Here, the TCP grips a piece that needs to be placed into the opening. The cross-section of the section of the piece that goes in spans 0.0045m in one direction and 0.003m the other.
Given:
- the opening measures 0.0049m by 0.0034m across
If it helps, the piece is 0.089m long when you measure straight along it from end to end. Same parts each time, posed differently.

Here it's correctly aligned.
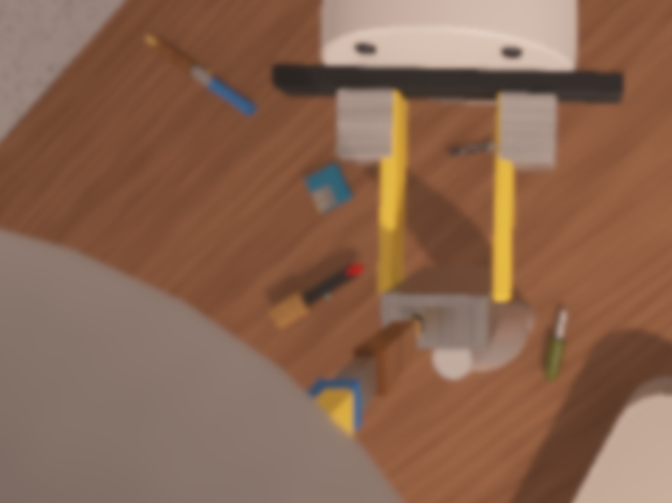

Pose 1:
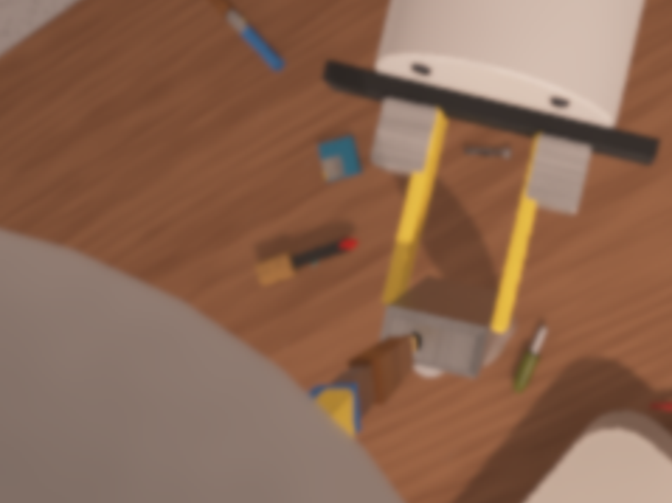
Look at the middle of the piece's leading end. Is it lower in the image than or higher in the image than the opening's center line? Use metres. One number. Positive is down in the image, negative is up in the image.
-0.0012
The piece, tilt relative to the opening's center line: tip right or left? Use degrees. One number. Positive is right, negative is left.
-1
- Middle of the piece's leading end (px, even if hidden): (410, 343)
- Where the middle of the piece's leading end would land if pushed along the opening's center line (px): (416, 337)
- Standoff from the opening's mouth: 0.0066 m

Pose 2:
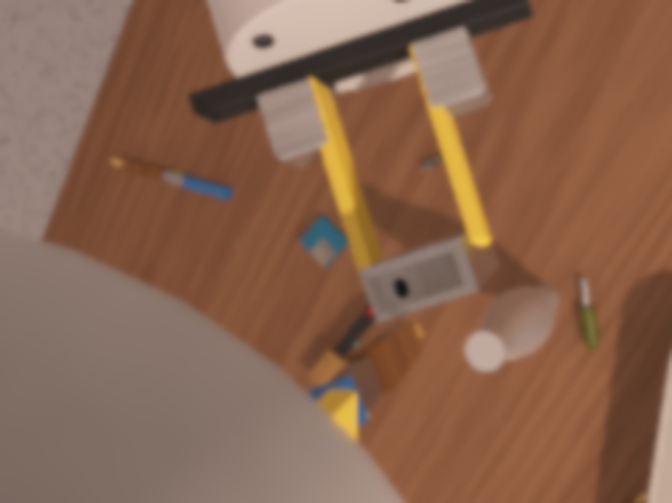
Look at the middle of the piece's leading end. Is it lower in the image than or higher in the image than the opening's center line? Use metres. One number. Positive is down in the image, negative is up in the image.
0.0096
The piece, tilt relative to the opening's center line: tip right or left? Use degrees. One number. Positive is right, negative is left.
0
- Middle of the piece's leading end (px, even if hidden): (415, 329)
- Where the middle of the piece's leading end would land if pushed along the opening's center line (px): (415, 329)
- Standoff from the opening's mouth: 0.0002 m

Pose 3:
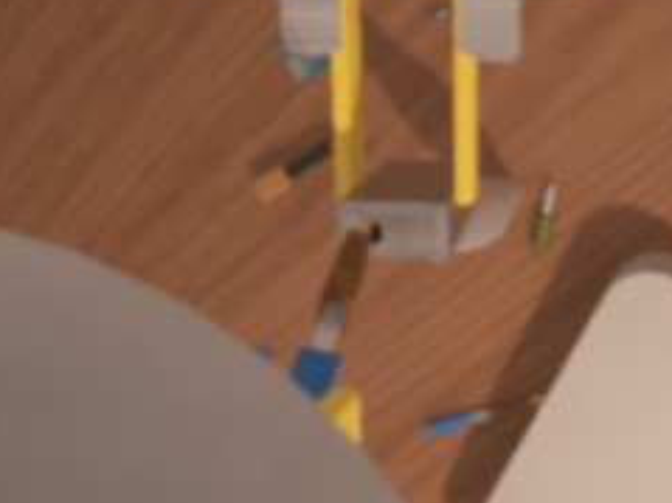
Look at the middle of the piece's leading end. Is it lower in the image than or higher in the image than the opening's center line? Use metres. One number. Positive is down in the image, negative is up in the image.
-0.0023
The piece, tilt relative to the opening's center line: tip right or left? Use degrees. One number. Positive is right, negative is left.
-7
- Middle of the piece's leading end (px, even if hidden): (363, 228)
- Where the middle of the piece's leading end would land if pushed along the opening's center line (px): (367, 223)
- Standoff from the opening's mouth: 0.0037 m

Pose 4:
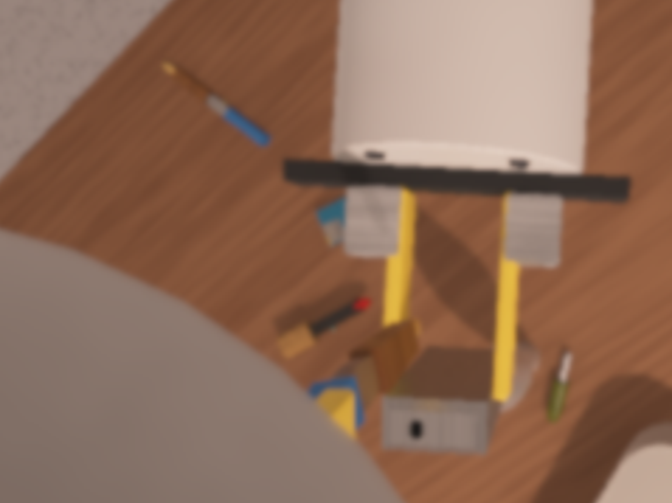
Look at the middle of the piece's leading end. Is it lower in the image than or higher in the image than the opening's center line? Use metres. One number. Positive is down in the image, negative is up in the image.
-0.0248
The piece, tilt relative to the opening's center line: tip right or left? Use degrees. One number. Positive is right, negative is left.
-1
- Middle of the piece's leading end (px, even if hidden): (414, 326)
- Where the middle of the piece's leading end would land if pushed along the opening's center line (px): (415, 326)
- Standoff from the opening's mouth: 0.0006 m

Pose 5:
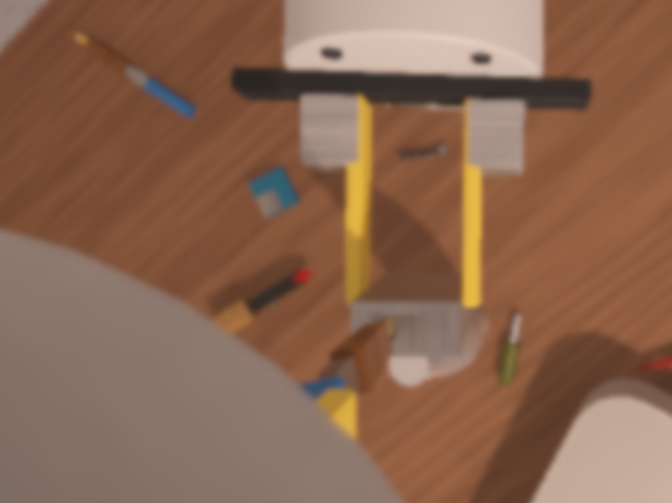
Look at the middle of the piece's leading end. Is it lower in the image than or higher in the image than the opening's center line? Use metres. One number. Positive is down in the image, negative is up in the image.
-0.0012
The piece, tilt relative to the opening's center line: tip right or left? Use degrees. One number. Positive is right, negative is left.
0
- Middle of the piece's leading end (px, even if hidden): (386, 328)
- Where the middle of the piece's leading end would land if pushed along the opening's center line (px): (386, 328)
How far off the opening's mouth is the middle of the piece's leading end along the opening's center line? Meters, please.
Can't tell exactly from nearly end-on: roughly 0.0000 to 0.0120 m. A look from the side would help.

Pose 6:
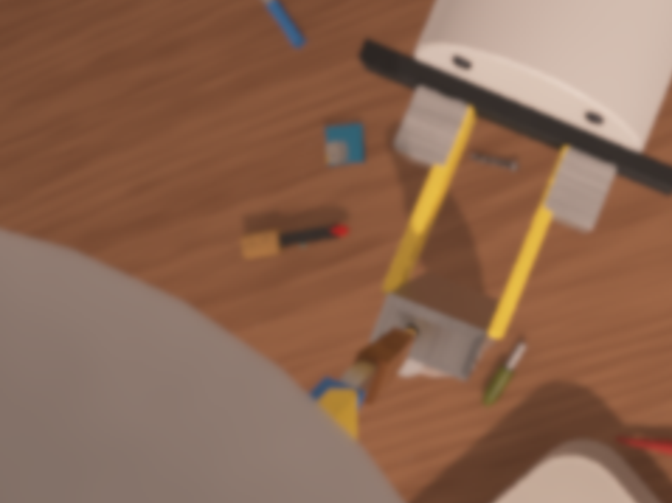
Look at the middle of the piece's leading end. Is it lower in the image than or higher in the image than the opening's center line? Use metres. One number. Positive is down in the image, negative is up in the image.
0.0001
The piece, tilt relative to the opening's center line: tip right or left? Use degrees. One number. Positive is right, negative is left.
0
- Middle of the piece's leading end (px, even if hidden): (408, 337)
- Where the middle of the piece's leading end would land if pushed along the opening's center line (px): (410, 335)
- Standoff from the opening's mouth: 0.0025 m

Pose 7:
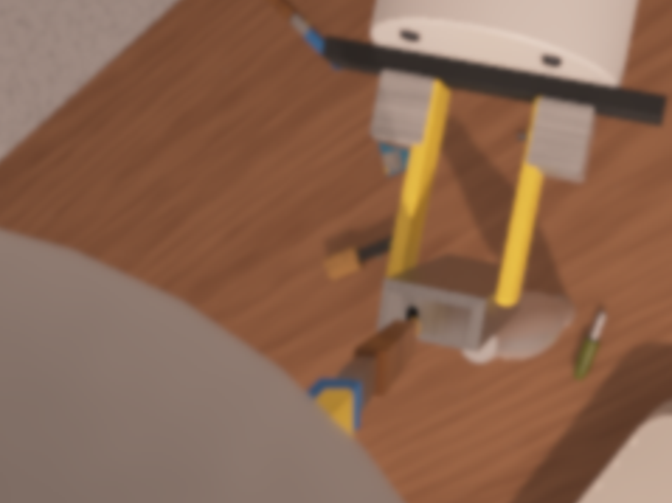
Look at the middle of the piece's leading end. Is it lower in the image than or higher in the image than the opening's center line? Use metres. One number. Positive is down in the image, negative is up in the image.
0.0020
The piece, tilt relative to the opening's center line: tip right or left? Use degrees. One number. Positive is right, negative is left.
-7
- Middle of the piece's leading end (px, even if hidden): (414, 326)
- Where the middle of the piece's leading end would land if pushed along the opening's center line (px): (419, 323)
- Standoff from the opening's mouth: 0.0033 m
